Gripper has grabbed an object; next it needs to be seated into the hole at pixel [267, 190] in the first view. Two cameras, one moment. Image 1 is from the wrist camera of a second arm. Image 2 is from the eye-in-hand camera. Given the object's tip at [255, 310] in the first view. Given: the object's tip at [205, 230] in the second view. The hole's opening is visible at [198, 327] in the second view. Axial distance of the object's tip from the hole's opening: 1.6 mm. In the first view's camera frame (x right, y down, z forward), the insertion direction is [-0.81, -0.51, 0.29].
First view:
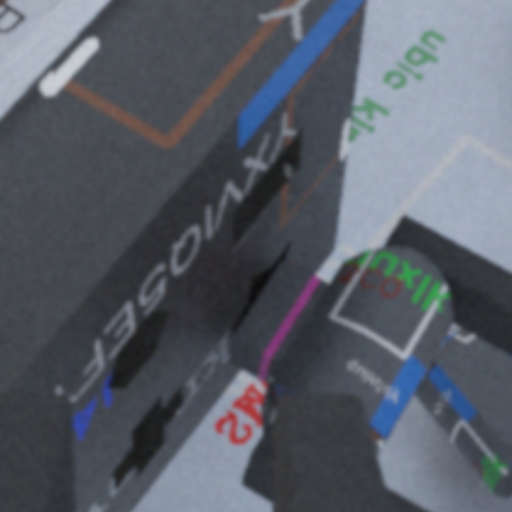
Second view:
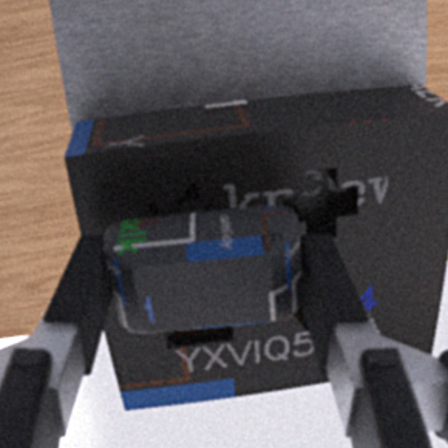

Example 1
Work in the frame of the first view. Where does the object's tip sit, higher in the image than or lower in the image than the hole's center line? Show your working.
Tip at [255, 310], hole at [267, 190]
Gap along the axis ≈ 1.6 mm
Pushed straight in, it lands at [248, 305]
Its miss has a component of 107.8 px toward the bottom of the picture
Scale that way ≈ 5.77 px/mm
Offset = 107.8 / 5.77 = 18.7 mm
Answer: Lower
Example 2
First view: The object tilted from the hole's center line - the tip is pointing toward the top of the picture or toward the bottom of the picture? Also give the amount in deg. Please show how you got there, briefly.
Tip at [255, 310]
30 mm back along its center line: [399, 391]
If it were straight, that would be at [394, 396]
The difference has a component of 5.8 px toward the top of the picture
At about 5.62 px/mm, that's 5.8 / 5.62 = 1.0 mm
Its tail end leans asin(1.0 / 30) = 2° that way, so its tip points toward the bottom of the picture
Answer: Down, 2°
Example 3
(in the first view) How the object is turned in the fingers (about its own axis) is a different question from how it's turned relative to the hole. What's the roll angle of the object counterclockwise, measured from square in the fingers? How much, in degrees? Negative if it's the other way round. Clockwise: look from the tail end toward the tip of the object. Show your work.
Across its tip, its midline runs from [231, 347] to [279, 273]
Square in the fingers, that would run from [232, 345] to [278, 276]
So it's rolled about 6° counterclockwise
Answer: 6
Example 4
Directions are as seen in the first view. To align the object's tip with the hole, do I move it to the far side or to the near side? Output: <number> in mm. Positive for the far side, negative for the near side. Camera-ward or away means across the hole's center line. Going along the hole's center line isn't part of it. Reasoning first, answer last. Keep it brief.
The first view: tip at [255, 310], hole at [267, 190]
The second view: tip at [205, 230], hole at [198, 327]
Let g be the gap along the axis, d the offset away from the first view's camera, and s the offset downward in the first view
s ≈ 18.7 mm
In the first view it looks 9.1 mm out along the axis: 0.96 g + 0.29 d - 0.01 s = 9.1
In the second view it looks -24.3 mm out along the axis: 0.63 g - 0.7 d - 0.34 s = -24.3
Solving: g = 1.5 mm, d = 27.0 mm
Answer: -27.0
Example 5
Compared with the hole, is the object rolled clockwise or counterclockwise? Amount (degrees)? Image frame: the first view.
Counterclockwise, 1°
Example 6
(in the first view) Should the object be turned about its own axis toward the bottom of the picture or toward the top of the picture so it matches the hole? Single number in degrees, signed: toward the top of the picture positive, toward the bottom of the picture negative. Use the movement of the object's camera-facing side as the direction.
1
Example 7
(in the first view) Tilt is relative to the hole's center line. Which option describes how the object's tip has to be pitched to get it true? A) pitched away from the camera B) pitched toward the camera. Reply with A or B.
A
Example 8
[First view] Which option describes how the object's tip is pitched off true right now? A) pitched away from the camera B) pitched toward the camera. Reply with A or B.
B
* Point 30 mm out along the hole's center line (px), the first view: [423, 282]
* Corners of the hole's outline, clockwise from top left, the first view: [302, 129], [298, 171], [233, 251], [234, 212]
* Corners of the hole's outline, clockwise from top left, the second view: [162, 315], [230, 306], [233, 339], [168, 348]
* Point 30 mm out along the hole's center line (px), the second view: [209, 402]
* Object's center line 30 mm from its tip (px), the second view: [205, 289]
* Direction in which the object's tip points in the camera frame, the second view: [0.00, -0.39, 0.92]
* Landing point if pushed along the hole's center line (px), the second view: [204, 227]
